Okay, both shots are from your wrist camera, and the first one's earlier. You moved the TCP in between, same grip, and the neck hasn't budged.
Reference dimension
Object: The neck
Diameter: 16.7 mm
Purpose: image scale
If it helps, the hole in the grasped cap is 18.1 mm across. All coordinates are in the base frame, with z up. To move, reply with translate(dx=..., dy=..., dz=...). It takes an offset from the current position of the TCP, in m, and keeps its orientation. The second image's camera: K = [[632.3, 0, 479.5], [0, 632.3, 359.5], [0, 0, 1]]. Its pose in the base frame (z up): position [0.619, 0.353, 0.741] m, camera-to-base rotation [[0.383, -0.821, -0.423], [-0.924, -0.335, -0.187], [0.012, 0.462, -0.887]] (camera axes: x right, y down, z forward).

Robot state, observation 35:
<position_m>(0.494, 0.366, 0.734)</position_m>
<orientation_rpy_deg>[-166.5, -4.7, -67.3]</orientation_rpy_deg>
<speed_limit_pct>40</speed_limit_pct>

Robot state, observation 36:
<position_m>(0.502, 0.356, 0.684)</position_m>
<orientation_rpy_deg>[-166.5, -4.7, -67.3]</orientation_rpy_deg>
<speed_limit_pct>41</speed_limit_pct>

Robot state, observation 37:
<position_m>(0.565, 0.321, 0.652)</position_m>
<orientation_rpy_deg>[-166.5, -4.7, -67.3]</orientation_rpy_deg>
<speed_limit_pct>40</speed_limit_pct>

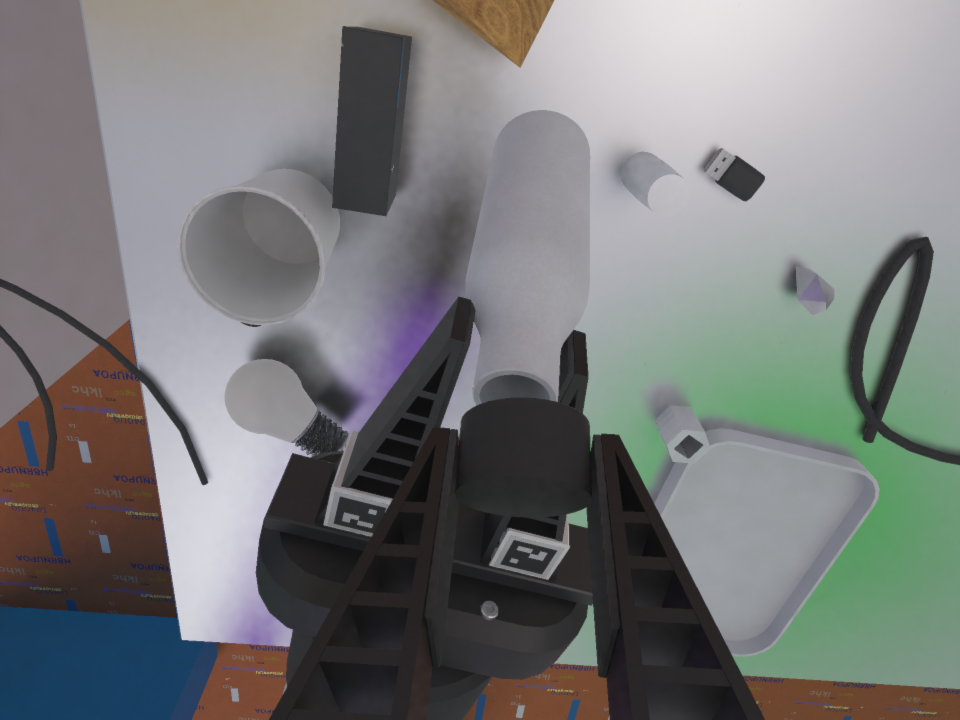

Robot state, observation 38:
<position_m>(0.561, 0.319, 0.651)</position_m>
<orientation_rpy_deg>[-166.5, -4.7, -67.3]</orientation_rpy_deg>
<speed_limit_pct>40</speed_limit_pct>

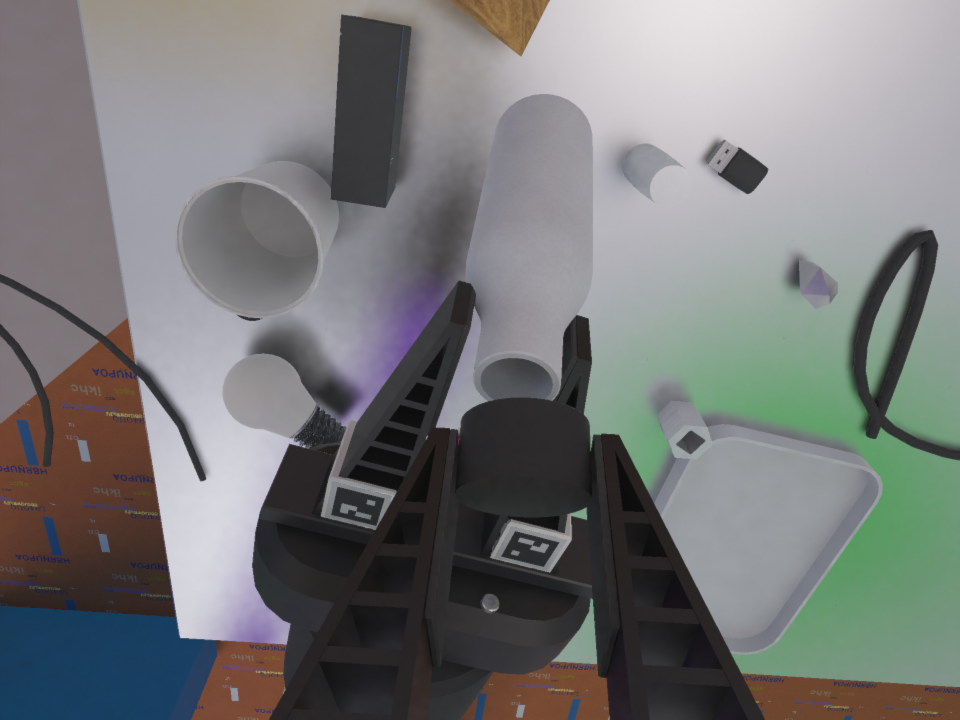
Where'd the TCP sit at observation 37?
(0.565, 0.321, 0.652)
